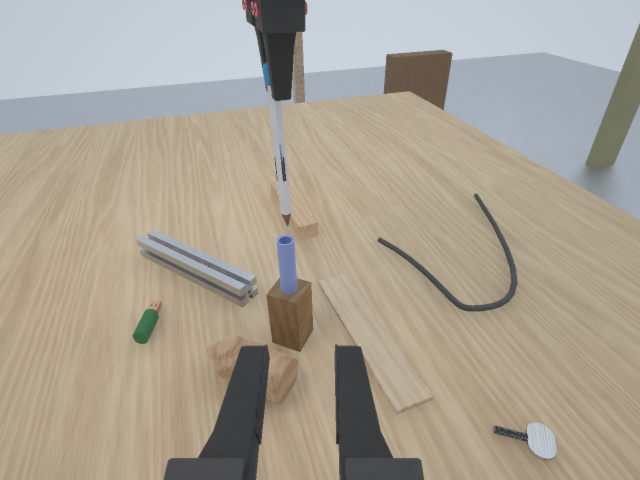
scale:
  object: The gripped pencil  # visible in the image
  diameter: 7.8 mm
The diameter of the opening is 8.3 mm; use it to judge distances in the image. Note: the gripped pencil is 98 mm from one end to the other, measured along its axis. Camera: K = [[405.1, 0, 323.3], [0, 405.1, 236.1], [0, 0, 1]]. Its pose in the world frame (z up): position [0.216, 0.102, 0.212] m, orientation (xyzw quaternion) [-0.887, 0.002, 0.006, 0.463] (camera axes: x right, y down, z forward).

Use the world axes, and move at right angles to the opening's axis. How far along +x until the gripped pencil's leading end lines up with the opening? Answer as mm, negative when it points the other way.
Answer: -2
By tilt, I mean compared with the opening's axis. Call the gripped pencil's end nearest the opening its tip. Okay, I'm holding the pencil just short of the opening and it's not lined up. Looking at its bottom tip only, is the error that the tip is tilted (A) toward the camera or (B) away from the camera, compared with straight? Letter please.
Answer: B
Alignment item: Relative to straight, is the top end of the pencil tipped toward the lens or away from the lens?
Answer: The top end is tipped 2° toward the lens.
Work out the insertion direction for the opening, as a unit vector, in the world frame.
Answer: [0.00, 0.00, -1.00]
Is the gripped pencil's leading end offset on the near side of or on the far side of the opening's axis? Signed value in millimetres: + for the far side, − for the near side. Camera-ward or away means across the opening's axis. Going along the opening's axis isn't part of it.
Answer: 2
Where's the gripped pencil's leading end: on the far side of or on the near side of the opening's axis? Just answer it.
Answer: Far side
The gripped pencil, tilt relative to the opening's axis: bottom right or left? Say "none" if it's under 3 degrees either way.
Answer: none
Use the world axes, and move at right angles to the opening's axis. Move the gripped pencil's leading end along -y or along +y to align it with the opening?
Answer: -y
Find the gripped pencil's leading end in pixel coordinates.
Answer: x=287, y=226
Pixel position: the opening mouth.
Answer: x=285, y=239
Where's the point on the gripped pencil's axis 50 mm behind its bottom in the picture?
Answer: x=280, y=153
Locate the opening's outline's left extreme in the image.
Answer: x=278, y=240
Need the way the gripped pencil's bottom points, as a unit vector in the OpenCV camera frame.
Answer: [0.03, 0.79, 0.61]
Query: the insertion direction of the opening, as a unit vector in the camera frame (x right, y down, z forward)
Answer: [0.01, 0.82, 0.57]
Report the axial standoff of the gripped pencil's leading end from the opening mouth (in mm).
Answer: 9 mm
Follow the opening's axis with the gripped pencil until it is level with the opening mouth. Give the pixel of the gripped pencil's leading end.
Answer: x=288, y=237
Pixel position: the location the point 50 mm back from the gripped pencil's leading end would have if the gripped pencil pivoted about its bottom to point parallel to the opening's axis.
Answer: x=282, y=152
